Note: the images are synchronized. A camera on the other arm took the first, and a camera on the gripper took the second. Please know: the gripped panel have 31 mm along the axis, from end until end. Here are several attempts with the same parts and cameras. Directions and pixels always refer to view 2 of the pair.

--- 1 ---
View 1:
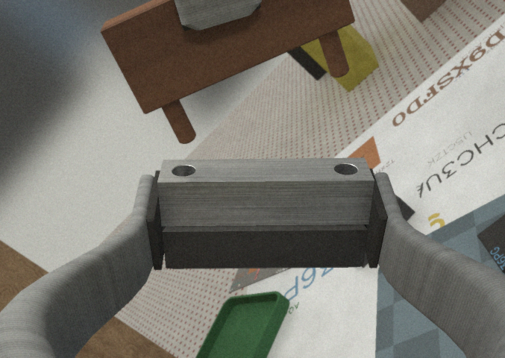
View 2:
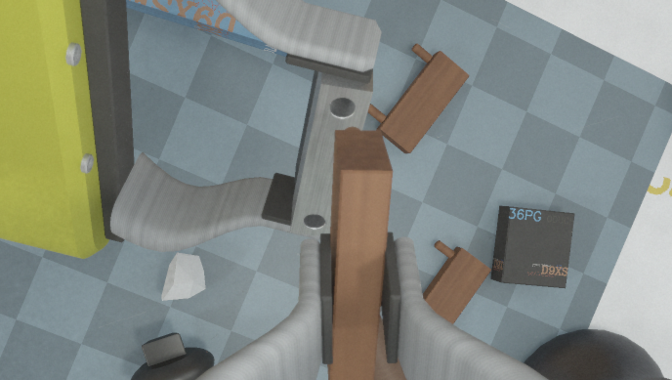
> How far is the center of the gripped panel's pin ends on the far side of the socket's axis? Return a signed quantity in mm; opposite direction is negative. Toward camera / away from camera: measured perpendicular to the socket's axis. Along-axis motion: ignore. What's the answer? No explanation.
1

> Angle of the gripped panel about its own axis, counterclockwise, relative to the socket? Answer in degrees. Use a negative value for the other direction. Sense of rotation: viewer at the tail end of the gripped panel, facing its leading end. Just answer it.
7.5

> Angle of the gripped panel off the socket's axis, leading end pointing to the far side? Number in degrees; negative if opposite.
21.3

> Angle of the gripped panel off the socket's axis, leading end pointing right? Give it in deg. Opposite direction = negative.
-3.9

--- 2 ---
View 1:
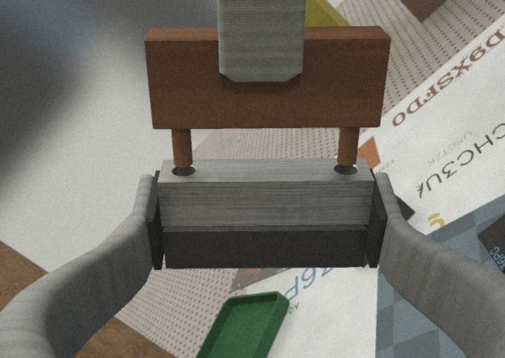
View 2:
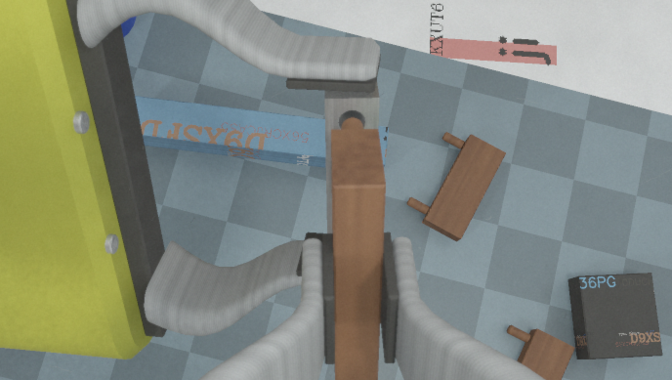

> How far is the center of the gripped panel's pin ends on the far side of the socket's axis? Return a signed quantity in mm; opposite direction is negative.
0

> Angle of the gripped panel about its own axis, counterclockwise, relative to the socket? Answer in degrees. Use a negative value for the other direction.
0.0

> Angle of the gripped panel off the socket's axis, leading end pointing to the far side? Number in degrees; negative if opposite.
0.0

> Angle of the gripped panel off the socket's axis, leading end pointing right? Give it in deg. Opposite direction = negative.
0.0

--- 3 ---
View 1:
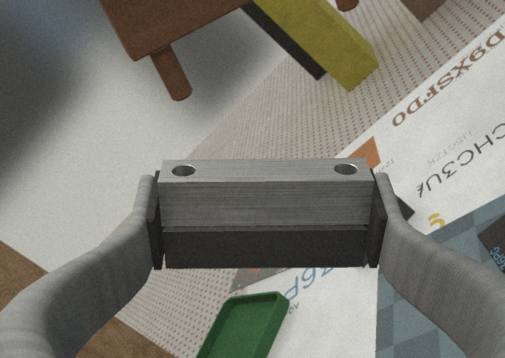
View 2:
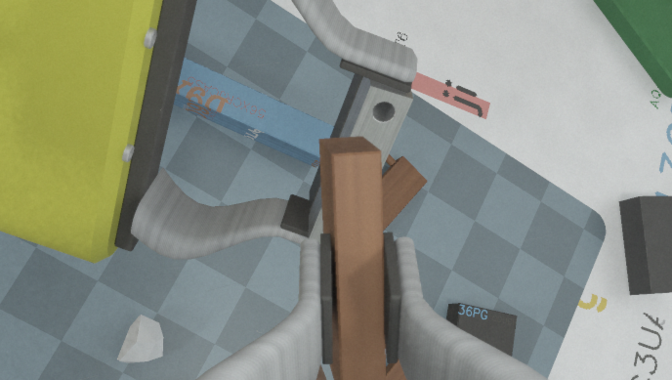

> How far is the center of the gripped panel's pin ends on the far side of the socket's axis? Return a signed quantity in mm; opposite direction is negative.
-2

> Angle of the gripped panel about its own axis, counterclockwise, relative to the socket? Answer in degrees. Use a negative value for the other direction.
19.6

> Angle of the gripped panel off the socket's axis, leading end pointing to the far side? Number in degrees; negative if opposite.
20.9

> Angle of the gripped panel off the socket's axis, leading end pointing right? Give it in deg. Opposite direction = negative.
-8.1

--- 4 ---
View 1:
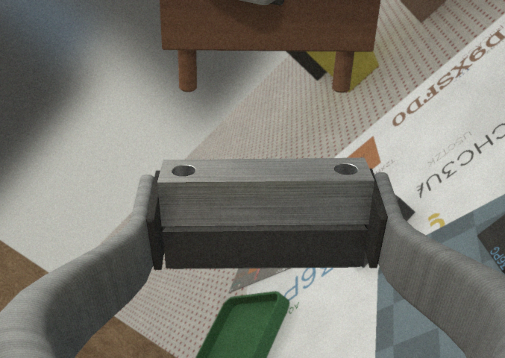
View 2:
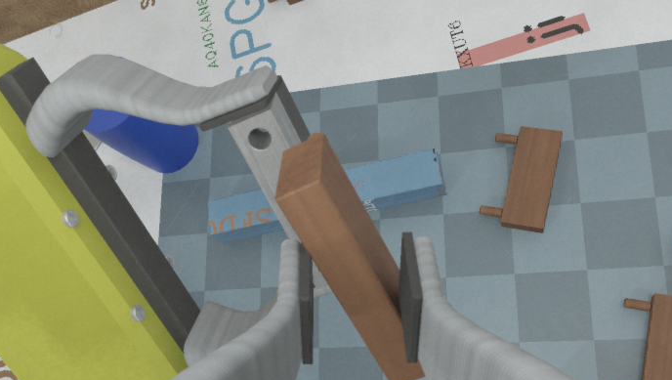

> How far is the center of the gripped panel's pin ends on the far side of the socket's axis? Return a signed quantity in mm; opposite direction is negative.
-8

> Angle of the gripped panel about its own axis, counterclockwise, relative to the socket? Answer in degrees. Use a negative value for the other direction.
2.7

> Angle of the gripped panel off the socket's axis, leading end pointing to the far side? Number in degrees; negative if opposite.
-1.4

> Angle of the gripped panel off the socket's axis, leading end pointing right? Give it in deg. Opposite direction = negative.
-1.3
